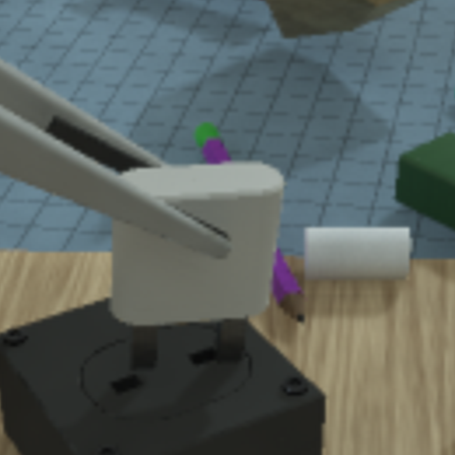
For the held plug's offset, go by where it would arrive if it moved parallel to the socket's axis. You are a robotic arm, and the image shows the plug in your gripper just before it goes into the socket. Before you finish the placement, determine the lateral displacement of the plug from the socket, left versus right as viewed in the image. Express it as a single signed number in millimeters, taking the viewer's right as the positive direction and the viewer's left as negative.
+5.0 mm
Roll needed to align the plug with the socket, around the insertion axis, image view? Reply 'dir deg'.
ccw 17
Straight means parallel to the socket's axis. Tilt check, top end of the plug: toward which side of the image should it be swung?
Left
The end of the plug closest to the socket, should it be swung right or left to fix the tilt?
It should be swung right.
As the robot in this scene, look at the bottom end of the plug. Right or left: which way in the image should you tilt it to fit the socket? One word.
right
